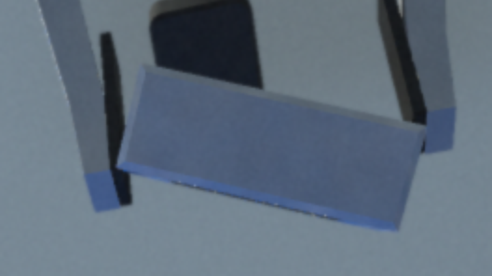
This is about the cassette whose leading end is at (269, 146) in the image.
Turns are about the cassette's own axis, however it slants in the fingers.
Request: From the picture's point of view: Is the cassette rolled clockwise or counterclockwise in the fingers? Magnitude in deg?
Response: clockwise, 23 degrees

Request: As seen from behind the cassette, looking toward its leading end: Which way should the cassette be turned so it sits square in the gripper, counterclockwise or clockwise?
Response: clockwise

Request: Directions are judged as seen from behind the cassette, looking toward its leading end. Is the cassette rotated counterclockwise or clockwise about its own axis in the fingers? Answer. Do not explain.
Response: counterclockwise

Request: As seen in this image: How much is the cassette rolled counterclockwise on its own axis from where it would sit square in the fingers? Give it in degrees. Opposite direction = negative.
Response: -23
